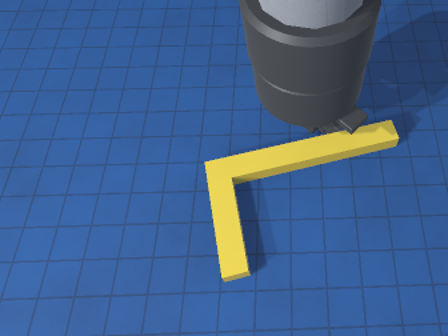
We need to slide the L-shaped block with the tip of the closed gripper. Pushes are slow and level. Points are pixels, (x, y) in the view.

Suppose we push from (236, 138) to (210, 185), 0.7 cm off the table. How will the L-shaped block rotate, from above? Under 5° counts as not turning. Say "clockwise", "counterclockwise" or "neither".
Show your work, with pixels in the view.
In the view, it goes mostly down.
The center of mass is at (281, 175).
The push's line passes left of the center of mass.
Pushing down, left of the center of mass, turns it counterclockwise.
Answer: counterclockwise
